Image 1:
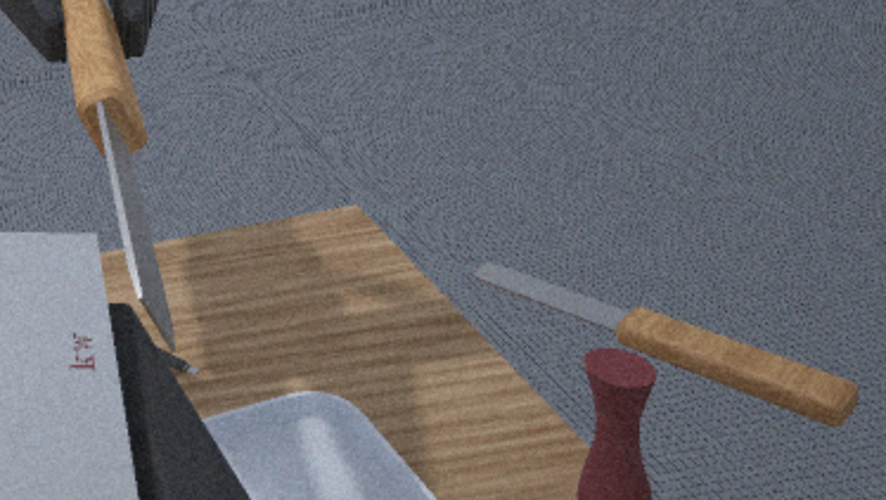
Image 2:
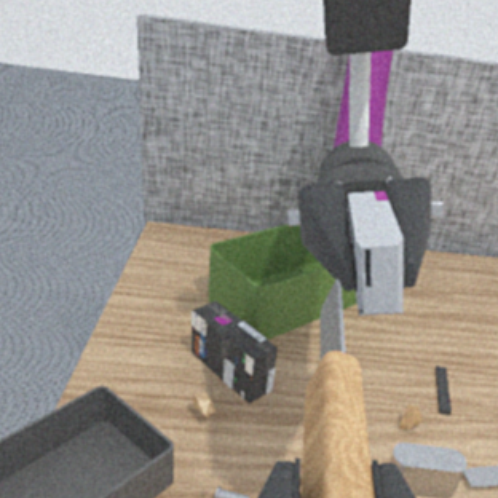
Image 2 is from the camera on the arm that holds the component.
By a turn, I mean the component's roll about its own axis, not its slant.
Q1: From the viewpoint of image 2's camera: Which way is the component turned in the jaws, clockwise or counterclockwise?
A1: Clockwise
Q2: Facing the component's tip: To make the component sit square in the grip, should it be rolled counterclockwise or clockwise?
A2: Clockwise
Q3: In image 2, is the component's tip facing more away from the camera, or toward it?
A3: Away
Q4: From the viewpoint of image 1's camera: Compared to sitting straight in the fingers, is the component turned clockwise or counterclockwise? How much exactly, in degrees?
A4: 24.5° counterclockwise
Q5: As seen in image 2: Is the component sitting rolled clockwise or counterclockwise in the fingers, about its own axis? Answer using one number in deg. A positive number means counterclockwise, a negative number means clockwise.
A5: -24.5
